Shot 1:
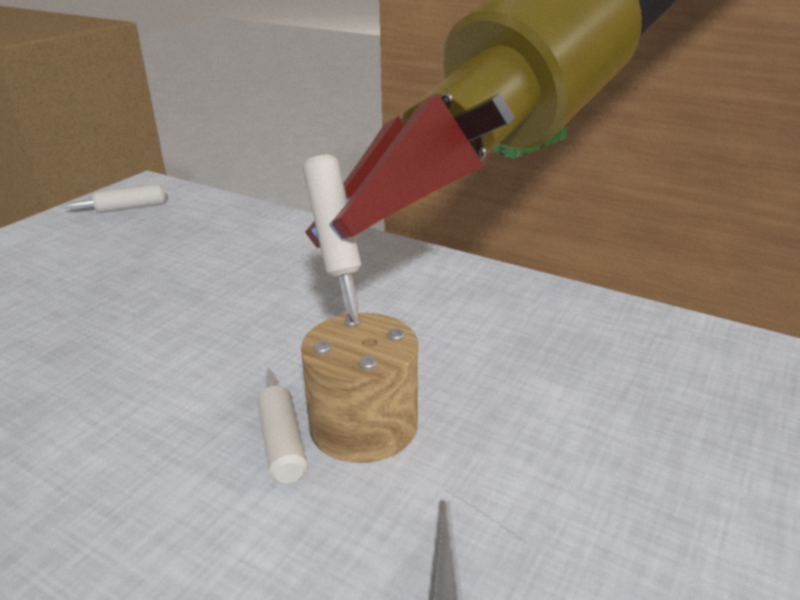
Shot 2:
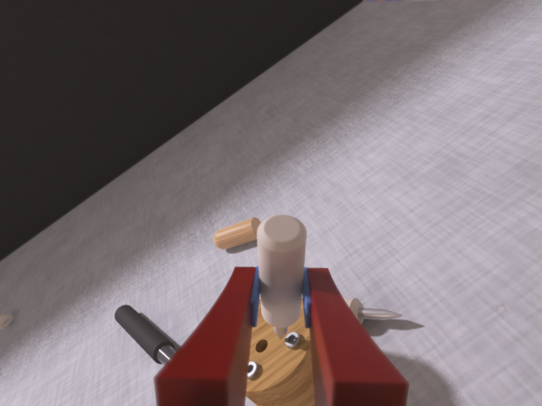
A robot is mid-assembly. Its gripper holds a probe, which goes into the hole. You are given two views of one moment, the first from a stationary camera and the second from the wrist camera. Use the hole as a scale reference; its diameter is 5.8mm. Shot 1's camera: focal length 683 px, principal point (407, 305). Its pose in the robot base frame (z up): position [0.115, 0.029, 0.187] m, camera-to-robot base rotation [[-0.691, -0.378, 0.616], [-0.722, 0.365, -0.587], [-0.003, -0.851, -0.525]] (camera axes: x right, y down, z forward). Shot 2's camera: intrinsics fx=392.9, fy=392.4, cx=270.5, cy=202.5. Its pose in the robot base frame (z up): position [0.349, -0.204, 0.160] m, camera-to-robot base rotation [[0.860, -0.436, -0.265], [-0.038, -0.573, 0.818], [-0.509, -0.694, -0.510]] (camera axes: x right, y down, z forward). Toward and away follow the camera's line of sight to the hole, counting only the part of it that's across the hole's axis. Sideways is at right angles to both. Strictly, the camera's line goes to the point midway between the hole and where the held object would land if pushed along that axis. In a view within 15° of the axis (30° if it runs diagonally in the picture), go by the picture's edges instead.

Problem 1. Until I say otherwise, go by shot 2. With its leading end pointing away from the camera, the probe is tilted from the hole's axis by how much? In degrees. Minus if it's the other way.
+26

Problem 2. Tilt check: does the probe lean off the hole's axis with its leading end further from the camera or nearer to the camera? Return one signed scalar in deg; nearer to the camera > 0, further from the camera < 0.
-26

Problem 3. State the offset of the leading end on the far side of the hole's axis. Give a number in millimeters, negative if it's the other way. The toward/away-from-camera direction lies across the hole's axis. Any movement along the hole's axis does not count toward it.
-7.4

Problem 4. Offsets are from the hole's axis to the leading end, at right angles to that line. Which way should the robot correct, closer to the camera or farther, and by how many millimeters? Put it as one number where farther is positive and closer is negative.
+7.4 mm

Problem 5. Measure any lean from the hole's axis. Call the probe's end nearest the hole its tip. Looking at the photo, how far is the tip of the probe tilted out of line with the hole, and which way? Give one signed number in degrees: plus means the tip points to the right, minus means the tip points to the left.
-18°
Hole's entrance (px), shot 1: (369, 342)
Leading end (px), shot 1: (356, 324)
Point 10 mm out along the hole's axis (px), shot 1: (368, 320)
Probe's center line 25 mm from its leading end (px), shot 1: (342, 261)
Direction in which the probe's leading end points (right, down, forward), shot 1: [0.22, 0.98, 0.05]
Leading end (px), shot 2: (280, 338)
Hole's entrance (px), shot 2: (261, 345)
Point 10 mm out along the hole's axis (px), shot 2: (248, 332)
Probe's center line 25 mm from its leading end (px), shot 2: (281, 305)
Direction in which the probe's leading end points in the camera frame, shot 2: [0.01, 0.71, 0.70]
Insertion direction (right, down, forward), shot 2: [0.51, 0.69, 0.51]
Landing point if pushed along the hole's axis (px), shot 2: (283, 341)
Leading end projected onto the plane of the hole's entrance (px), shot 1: (356, 329)

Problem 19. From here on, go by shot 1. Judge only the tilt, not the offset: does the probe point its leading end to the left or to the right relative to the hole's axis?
Right

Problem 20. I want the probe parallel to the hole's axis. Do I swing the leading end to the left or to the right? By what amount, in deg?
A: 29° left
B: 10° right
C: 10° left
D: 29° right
C

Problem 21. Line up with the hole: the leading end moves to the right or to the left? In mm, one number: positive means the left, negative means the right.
-4.7

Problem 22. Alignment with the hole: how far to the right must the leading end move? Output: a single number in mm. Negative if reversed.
+4.7
